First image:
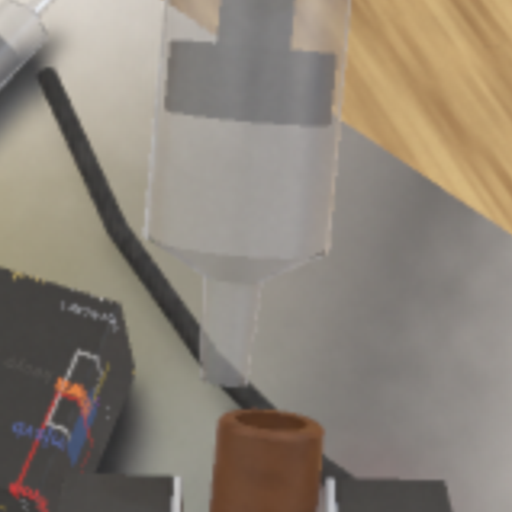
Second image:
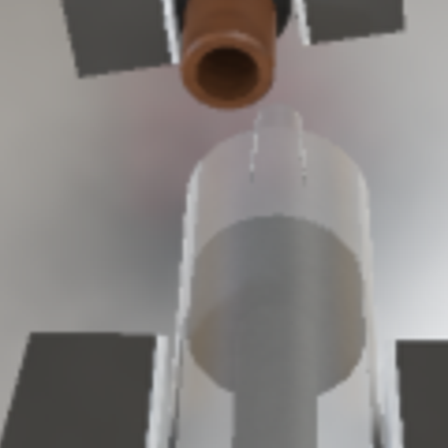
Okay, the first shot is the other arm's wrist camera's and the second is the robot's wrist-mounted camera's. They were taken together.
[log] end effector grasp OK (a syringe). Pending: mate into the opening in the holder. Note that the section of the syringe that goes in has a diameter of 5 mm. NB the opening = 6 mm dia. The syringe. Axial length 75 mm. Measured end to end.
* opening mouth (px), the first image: (271, 421)
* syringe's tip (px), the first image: (223, 381)
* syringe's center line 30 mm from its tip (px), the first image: (255, 28)
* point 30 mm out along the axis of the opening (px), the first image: (304, 57)
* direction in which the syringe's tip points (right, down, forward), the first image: [-0.09, 1.00, 0.01]
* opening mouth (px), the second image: (227, 73)
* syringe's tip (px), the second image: (278, 120)
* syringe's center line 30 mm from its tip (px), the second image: (276, 349)
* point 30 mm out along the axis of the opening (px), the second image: (215, 293)
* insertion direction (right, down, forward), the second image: [0.05, -0.45, 0.89]
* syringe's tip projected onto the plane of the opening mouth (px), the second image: (278, 108)
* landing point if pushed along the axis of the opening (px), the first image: (221, 403)
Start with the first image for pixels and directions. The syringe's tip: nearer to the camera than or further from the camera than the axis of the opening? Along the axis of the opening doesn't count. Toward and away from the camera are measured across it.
further
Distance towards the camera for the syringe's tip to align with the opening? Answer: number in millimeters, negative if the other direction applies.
4.3
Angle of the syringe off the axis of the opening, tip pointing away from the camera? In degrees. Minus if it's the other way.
0
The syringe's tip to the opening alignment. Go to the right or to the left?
right
